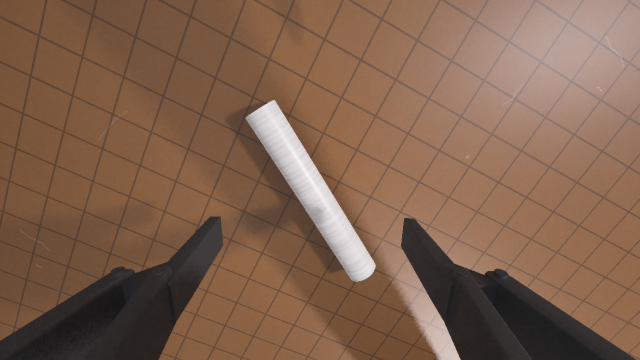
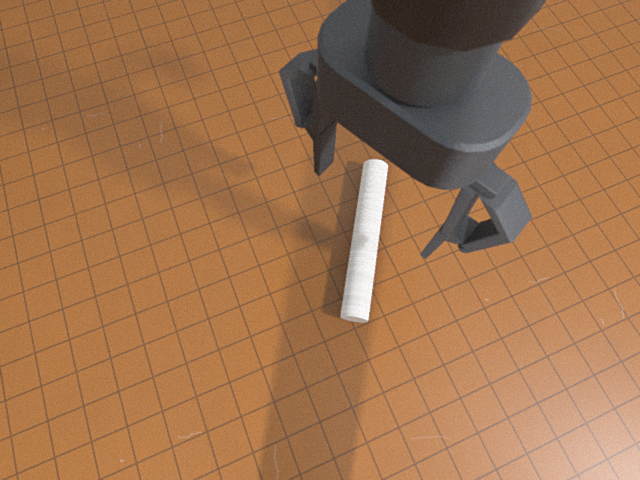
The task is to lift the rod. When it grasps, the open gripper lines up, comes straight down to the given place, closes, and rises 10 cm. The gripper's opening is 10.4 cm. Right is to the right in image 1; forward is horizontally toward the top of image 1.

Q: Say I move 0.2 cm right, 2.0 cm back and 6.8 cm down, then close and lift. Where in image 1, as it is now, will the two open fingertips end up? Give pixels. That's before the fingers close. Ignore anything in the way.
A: (252, 214) and (378, 215)

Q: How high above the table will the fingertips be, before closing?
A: 0.8 cm

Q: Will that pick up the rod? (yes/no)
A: yes
